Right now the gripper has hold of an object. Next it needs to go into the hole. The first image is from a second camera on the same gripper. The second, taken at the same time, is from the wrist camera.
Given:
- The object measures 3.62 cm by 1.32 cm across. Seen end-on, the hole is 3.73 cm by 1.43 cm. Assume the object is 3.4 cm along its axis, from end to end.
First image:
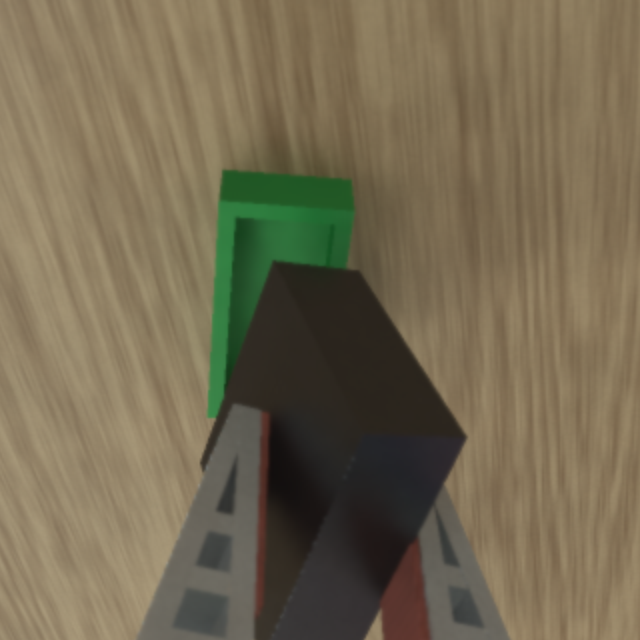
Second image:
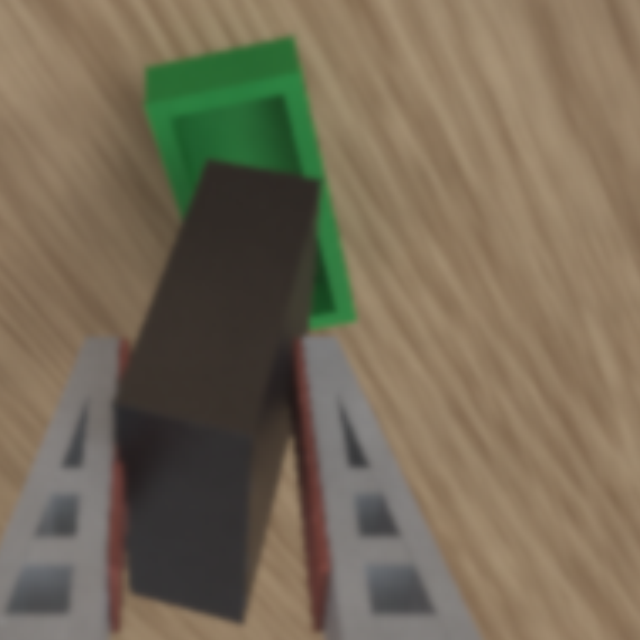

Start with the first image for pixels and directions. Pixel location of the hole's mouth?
(275, 322)
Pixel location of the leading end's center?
(276, 369)
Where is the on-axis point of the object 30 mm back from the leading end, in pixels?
(348, 529)
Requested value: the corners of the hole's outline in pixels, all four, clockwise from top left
(235, 217), (335, 224), (310, 413), (222, 407)
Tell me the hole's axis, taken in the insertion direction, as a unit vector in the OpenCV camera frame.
[0.00, -0.54, 0.84]
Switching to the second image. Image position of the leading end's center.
(259, 275)
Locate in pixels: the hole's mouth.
(258, 220)
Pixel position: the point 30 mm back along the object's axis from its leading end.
(194, 490)
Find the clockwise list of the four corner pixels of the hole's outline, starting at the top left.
(169, 117), (284, 93), (336, 312), (235, 330)
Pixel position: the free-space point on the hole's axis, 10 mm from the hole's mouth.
(262, 273)
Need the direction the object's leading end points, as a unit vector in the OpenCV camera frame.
[0.28, -0.62, 0.74]
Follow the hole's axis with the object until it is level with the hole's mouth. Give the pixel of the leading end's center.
(254, 220)
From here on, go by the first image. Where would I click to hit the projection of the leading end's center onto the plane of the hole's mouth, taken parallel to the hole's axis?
(277, 323)
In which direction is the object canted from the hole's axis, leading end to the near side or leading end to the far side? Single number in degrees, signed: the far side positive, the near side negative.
1.7
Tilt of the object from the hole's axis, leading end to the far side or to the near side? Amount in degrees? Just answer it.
far side, 1.7 degrees
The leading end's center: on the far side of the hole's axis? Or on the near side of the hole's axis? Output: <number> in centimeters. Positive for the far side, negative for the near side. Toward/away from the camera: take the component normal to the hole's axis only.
0.02
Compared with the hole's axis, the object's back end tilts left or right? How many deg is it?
right, 17.5 degrees
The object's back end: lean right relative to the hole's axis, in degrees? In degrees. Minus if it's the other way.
17.5
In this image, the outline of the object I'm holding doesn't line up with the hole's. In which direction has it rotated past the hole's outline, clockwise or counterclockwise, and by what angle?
Clockwise, 14.2°.
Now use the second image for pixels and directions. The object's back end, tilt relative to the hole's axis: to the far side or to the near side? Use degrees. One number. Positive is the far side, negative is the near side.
5.2
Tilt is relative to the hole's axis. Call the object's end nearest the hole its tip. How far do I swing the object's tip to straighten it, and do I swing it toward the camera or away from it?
5.2°, away from the camera
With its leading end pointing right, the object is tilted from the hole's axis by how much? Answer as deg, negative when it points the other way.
16.8
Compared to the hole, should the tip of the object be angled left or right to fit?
Left.
